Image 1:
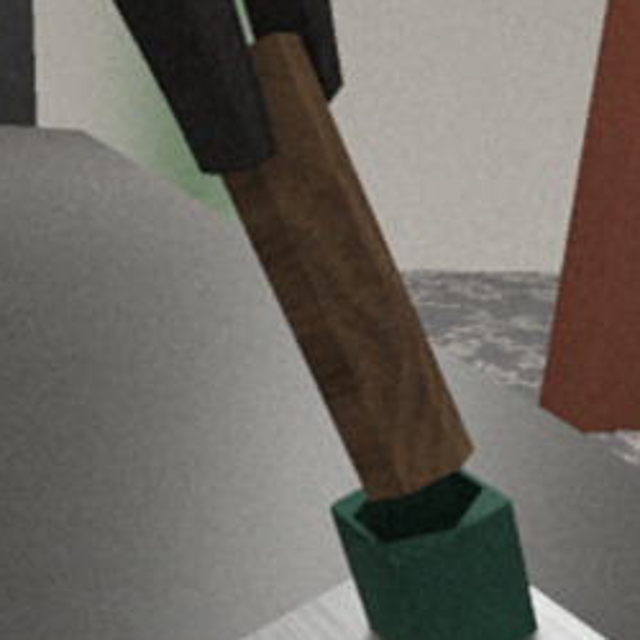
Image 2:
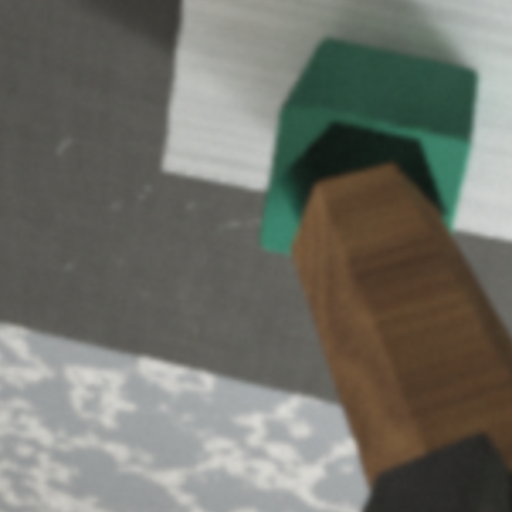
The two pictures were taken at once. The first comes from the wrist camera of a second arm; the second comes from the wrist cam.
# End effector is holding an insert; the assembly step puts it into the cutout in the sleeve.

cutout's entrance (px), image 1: (416, 502)
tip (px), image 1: (422, 475)
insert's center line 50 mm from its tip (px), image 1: (311, 224)
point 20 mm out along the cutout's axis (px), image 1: (392, 412)
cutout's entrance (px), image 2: (363, 196)
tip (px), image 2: (364, 228)
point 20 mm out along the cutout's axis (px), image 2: (342, 262)
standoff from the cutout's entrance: 4 mm
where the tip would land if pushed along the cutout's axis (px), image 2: (368, 215)
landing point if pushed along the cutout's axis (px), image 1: (426, 493)
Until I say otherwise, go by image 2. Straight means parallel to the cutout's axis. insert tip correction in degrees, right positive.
21
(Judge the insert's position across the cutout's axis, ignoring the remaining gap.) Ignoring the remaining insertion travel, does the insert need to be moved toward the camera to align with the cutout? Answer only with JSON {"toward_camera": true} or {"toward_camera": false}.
{"toward_camera": true}
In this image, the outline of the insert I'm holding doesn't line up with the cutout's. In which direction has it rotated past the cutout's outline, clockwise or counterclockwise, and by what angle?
Counterclockwise, 19°.
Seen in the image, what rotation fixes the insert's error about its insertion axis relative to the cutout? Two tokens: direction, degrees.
clockwise 19
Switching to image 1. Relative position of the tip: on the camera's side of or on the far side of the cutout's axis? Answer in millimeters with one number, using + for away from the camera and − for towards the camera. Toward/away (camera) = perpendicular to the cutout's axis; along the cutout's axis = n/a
3
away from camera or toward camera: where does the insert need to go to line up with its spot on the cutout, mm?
toward camera, 3 mm
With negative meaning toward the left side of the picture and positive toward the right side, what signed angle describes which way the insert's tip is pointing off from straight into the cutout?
+9°
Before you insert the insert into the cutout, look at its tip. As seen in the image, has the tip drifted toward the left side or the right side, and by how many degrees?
The right side, 9 degrees
